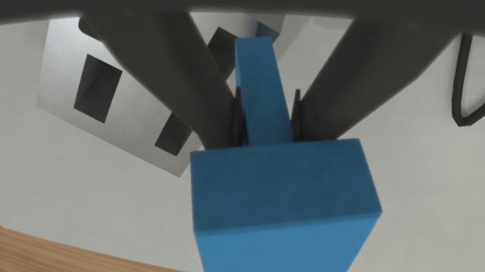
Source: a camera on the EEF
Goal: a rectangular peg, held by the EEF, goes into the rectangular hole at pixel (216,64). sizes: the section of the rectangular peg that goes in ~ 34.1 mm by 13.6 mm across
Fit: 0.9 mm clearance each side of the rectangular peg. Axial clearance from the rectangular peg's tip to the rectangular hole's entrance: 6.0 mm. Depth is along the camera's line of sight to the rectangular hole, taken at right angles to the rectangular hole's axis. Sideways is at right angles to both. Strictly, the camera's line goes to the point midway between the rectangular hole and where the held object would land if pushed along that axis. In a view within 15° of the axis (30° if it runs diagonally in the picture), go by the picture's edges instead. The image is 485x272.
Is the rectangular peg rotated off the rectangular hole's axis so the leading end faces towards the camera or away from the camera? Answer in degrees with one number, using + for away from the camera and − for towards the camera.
-1
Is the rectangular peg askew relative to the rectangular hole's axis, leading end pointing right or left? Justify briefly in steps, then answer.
Leading end at (251, 68)
50 mm back along its center line: (268, 166)
If it were straight, that would be at (224, 153)
The difference has a component of 46.9 px right
At about 3.01 px/mm, that's 46.9 / 3.01 = 15.6 mm
Its tail end leans asin(15.6 / 50) = 18° that way, so its leading end points left
Answer: left
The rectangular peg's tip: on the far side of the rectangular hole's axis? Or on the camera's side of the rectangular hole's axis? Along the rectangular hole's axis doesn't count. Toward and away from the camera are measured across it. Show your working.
Leading end at (251, 68), rectangular hole at (216, 64)
Gap along the axis ≈ 6.0 mm
Pushed straight in, it lands at (254, 60)
Its miss has a component of 17.5 px towards the camera
Scale that way ≈ 1.88 px/mm
Offset = 17.5 / 1.88 = 9.3 mm
Answer: camera's side
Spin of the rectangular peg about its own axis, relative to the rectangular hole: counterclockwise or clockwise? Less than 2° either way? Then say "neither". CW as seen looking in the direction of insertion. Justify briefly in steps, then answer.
Across its leading end, its midline runs from (238, 69) to (265, 67)
Matched to the rectangular hole, that would run from (239, 64) to (263, 72)
So it's rolled about 28° counterclockwise
Answer: counterclockwise
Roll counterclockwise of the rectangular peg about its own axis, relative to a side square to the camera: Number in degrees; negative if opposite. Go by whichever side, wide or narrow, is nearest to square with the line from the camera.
-8
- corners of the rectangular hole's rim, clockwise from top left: (218, 26), (250, 44), (214, 98), (185, 83)
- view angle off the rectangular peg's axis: 42°
